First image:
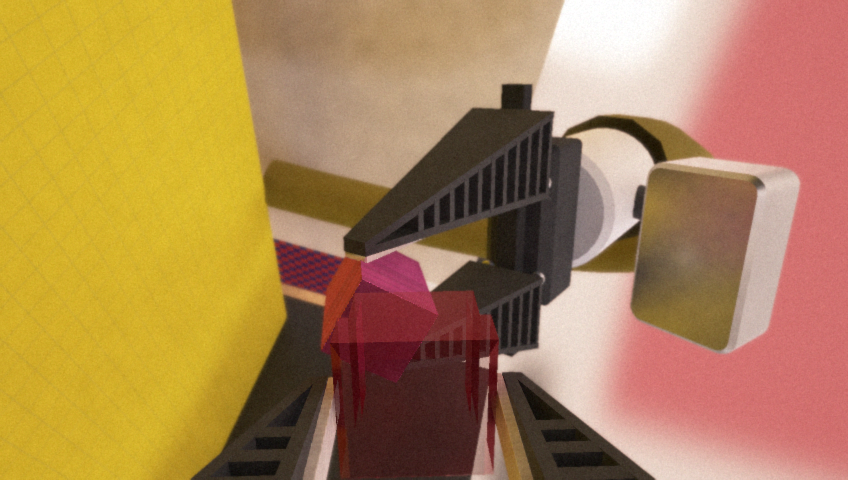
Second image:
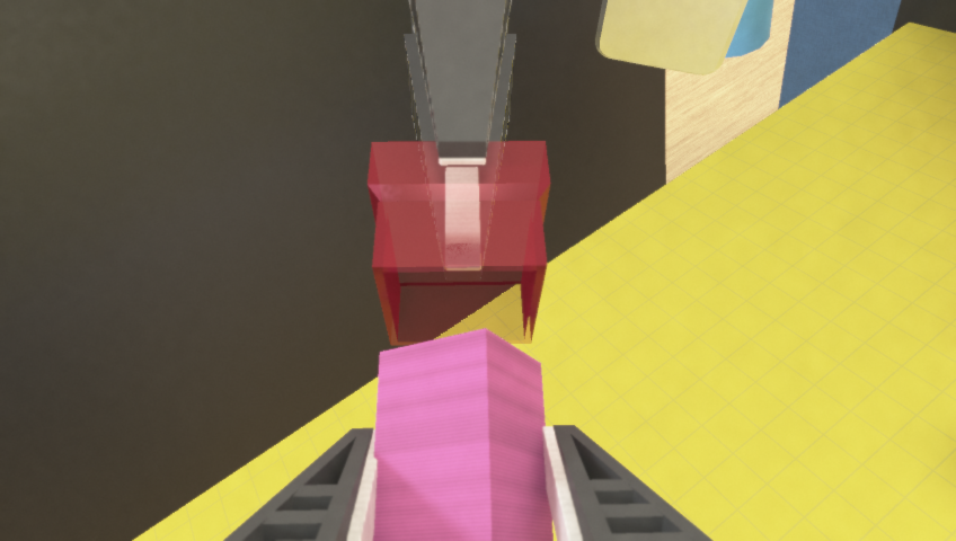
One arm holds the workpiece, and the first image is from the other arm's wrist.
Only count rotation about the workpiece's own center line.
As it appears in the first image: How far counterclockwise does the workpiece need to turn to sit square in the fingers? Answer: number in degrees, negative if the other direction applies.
31.0
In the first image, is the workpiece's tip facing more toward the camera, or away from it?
Toward
